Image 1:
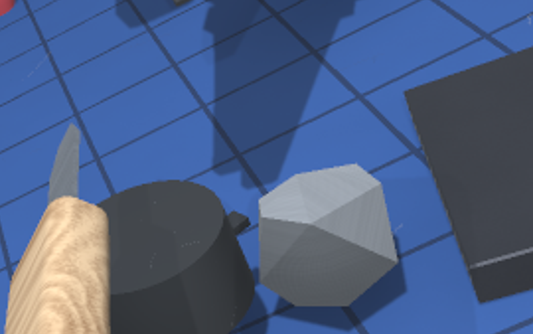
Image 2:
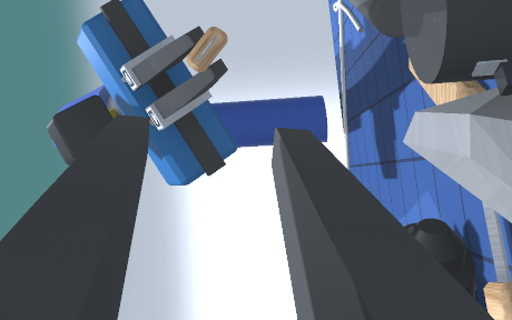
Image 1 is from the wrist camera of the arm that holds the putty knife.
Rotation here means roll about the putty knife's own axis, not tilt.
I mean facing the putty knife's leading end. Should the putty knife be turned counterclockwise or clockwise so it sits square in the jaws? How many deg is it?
Clockwise, 19°
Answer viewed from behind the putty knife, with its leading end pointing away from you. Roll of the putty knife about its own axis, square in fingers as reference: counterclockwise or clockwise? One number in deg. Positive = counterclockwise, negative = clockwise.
-19
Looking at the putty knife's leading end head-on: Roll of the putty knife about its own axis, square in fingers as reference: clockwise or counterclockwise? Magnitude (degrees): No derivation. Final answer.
Counterclockwise, 19°
